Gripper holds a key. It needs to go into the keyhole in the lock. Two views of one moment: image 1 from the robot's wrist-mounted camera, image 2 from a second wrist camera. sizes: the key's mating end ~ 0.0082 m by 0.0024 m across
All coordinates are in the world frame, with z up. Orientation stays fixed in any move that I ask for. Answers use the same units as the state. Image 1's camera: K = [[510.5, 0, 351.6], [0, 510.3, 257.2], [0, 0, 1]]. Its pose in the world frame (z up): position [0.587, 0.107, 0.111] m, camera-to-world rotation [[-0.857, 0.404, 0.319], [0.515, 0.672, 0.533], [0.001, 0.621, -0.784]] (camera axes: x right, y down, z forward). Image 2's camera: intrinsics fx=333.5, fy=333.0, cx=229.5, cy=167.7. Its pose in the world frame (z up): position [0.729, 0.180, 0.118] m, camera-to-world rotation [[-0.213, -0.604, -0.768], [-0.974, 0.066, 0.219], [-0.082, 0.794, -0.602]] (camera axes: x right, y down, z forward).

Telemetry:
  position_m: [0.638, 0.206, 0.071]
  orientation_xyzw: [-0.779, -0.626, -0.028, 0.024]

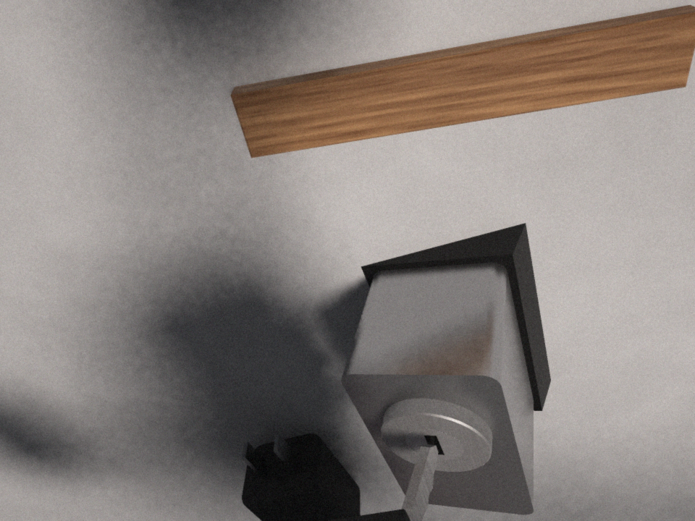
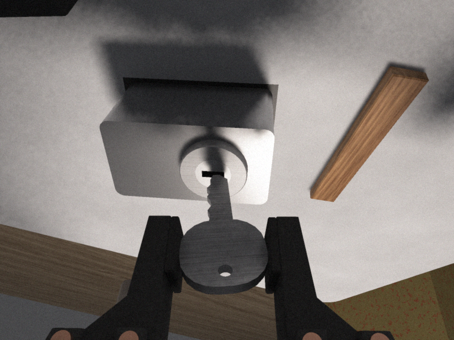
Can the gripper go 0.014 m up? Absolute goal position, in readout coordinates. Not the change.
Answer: [0.638, 0.206, 0.085]
